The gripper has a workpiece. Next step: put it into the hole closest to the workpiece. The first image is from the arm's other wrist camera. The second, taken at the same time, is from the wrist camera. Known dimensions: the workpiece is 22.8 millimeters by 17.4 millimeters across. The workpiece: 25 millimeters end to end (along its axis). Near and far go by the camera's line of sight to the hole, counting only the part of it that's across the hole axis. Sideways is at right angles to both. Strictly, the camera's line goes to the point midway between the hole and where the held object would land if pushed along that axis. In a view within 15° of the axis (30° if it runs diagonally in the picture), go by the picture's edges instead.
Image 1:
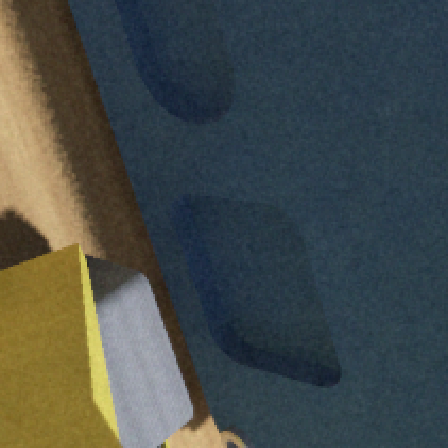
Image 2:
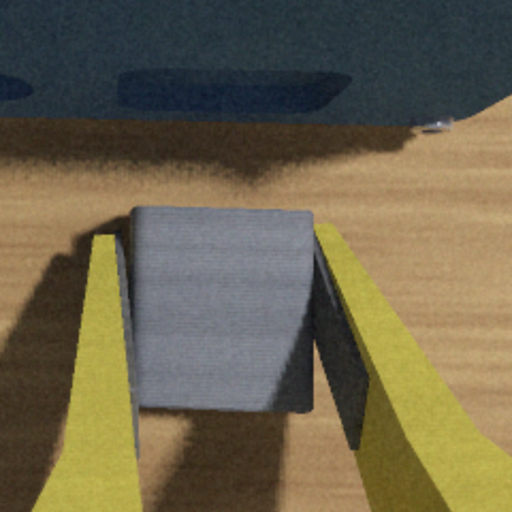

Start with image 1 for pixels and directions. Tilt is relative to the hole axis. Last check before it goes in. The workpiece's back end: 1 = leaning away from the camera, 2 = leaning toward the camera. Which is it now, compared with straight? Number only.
1
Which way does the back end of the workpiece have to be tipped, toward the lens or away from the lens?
Toward the lens
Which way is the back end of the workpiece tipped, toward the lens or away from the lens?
Away from the lens
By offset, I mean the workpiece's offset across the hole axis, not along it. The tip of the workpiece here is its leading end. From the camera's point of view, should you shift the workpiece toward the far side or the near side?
The near side
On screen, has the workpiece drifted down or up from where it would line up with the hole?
Up
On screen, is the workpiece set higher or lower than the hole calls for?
higher
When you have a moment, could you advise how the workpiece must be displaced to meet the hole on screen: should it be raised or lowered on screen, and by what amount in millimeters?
Lowered, 6.2 mm
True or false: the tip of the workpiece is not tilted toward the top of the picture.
True
